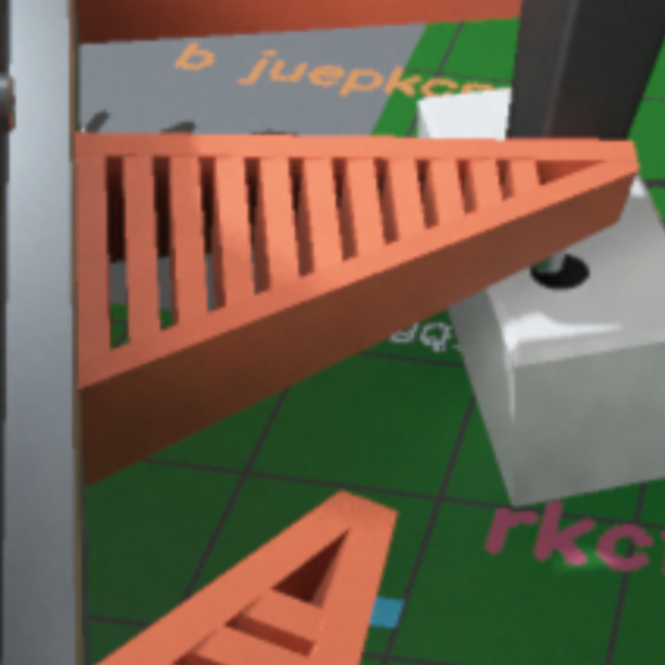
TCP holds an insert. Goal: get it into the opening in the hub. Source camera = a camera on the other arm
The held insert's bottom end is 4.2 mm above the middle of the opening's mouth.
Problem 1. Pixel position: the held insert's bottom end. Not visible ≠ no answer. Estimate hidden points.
(532,262)
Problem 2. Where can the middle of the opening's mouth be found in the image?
(560,271)
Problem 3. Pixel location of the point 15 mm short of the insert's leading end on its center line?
(564,131)
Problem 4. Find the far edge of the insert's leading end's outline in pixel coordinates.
(529,256)
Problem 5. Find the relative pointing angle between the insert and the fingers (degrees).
103
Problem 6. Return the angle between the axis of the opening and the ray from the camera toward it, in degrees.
52
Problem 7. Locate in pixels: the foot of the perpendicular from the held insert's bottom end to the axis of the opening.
(561,241)
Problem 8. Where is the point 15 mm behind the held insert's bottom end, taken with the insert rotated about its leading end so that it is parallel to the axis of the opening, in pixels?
(534,149)
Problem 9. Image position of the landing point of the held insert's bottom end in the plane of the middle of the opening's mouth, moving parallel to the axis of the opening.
(531,293)
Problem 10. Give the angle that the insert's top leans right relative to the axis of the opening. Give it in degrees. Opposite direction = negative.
12
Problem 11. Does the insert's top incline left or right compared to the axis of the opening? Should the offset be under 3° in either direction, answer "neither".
Right
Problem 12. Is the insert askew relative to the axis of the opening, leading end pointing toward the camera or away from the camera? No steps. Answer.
Toward
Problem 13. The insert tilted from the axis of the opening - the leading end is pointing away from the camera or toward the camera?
Toward
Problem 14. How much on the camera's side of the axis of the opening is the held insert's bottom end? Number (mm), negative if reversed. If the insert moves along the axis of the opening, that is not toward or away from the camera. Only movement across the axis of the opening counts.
3.9
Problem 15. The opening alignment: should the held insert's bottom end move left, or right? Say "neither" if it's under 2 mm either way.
Right
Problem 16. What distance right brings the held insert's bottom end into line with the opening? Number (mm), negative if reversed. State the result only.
3.1
